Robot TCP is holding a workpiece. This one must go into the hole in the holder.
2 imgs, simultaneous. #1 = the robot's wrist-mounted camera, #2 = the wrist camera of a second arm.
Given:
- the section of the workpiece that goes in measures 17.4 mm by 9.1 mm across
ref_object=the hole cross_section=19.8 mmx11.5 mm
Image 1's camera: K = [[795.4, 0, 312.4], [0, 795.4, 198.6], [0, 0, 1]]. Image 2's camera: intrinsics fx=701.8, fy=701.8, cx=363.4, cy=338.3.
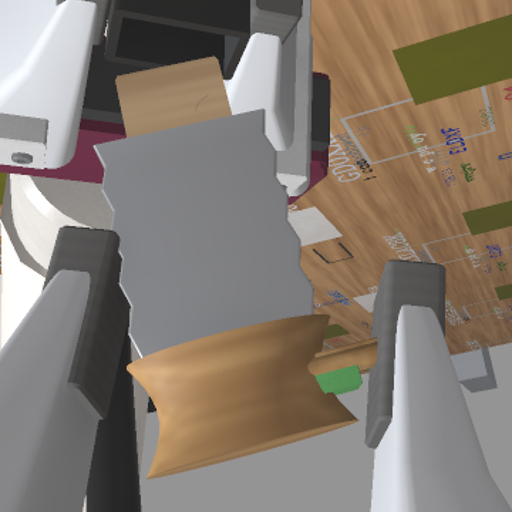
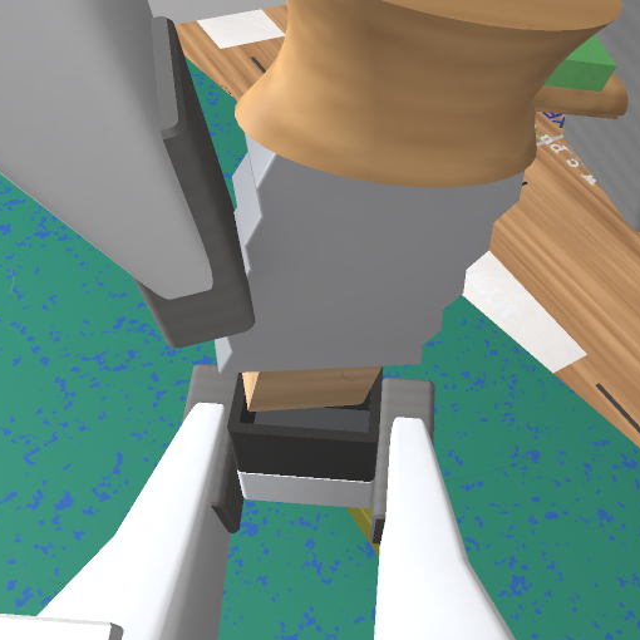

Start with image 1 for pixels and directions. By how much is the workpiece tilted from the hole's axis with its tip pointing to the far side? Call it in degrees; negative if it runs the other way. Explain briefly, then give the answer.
If it were straight, the workpiece would be seen about 56° from end-on
It's seen about 59° from end-on
Its rear end leans 59 - 56 = 3° to the far side, so its tip points to the near side
Answer: -3
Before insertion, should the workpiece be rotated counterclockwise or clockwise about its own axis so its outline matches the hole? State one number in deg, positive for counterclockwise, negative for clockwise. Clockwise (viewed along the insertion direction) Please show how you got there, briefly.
Across its tip, its midline runs from (121, 88) to (216, 69)
Matched to the hole, that would run from (121, 81) to (214, 76)
So it's rolled about 17° counterclockwise
Answer: -17
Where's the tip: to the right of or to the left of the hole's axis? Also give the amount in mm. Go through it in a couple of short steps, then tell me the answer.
Tip at (169, 78), hole at (176, 47)
Gap along the axis ≈ 5.7 mm
Pushed straight in, it lands at (170, 51)
Its miss has a component of 5.7 px left
Scale that way ≈ 5.79 px/mm
Offset = 5.7 / 5.79 = 1.0 mm
Answer: Left, 1.0 mm
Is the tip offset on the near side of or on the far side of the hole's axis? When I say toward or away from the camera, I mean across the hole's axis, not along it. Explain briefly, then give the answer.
Image 1: tip at (169, 78), hole at (176, 47)
Image 2: tip at (300, 383), hole at (307, 396)
Let g be the gap along the axis, d the offset away from image 1's camera, and s the offset to the right in image 1
s ≈ -1.0 mm
In image 1 it looks 5.5 mm out along the axis: 0.81 g + 0.59 d = 5.5
In image 2 it looks 2.0 mm out along the axis: 0.55 g - 0.84 d = 2.0
Solving: g = 5.8 mm, d = 1.4 mm
Answer: Far side
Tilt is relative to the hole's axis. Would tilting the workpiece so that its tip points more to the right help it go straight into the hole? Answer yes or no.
yes
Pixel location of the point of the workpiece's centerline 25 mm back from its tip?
(199, 209)
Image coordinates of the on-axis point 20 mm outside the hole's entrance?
(172, 147)
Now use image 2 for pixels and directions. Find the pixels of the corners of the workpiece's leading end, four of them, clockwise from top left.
(242, 361), (346, 357), (358, 404), (250, 411)
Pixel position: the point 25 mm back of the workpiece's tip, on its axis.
(341, 275)
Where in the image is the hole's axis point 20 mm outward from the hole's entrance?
(303, 315)
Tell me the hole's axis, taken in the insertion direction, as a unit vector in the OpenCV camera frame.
[-0.03, 0.61, 0.79]
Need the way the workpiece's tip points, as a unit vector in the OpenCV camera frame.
[-0.27, 0.58, 0.77]
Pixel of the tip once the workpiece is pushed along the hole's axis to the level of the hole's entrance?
(301, 404)
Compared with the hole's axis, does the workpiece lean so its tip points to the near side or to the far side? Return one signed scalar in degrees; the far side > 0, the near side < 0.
2
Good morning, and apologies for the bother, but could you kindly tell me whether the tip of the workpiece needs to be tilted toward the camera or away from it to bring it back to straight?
Toward
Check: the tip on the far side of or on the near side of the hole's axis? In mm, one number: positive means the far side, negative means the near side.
-1.4
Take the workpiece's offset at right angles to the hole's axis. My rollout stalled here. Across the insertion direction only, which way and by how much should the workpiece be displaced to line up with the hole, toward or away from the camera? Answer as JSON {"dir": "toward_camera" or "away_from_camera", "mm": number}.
{"dir": "away_from_camera", "mm": 1.4}
